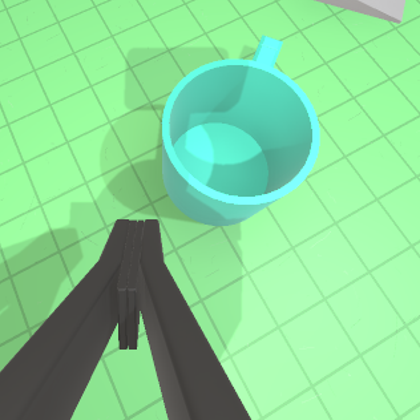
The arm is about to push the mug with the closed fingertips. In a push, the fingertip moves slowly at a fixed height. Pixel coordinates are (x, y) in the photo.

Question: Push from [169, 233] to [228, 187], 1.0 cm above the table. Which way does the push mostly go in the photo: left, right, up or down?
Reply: right

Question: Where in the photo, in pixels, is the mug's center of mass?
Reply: [228, 146]

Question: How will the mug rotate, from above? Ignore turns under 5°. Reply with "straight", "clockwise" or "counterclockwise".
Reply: counterclockwise
